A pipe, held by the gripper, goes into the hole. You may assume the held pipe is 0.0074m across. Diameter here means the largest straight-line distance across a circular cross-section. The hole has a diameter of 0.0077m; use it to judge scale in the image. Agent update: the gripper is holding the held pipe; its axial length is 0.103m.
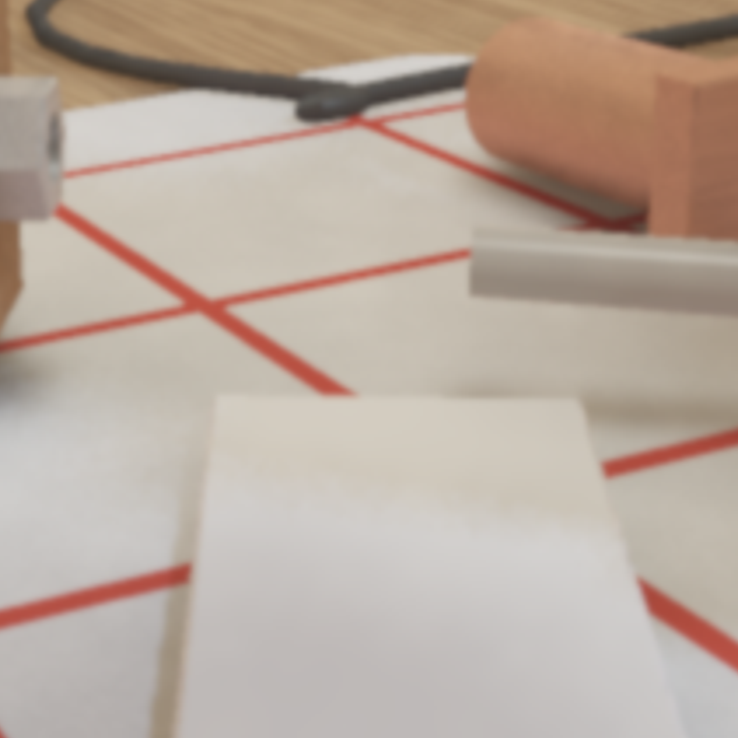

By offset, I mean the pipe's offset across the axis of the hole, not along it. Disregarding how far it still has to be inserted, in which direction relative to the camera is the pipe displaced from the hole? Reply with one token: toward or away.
away
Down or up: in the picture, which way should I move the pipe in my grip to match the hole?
up
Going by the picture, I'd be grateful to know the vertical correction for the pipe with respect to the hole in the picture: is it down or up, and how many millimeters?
Up, 11.3 mm
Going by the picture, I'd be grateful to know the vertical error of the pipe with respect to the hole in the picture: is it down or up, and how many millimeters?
Down, 11.3 mm
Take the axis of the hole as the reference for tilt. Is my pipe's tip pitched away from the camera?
Yes.
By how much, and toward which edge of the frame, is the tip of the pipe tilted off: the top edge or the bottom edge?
3° toward the top edge
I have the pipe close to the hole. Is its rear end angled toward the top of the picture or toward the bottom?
Bottom
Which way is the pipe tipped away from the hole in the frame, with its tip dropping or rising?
rising
